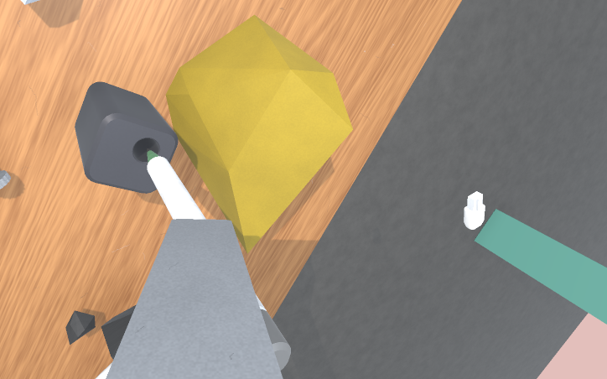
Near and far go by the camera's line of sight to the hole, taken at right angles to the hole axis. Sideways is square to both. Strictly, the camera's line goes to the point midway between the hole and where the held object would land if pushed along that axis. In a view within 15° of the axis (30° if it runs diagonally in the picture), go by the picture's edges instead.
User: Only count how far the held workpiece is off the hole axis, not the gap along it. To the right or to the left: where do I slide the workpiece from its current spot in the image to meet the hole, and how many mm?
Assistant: To the left, 0.8 mm
